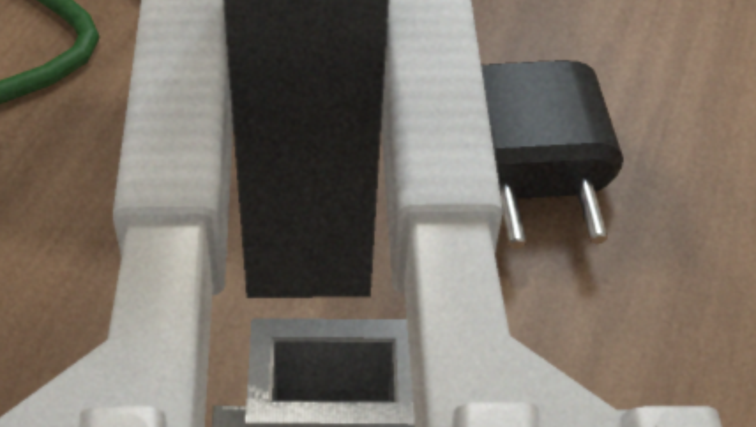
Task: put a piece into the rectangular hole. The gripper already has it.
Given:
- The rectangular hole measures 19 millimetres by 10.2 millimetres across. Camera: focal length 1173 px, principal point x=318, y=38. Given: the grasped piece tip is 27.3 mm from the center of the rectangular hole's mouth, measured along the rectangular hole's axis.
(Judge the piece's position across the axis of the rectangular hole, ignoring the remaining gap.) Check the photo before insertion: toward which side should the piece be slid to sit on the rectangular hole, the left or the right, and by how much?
The right, 3.8 mm
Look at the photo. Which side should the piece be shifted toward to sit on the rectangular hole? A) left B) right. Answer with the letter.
B
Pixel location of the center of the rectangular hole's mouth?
x=333, y=369
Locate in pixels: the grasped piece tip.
x=308, y=271
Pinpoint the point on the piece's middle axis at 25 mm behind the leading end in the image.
x=307, y=160
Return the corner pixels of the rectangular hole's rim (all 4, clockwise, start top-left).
x=274, y=339, x=392, y=340, x=395, y=400, x=271, y=398
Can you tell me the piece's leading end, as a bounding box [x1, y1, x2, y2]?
[246, 246, 370, 298]
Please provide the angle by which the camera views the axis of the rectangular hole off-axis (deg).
28.5°
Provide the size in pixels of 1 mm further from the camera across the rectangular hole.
5.8
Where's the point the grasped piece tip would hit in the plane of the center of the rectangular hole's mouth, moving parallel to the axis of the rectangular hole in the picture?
x=309, y=368
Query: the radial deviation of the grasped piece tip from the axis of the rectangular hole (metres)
0.0038 m
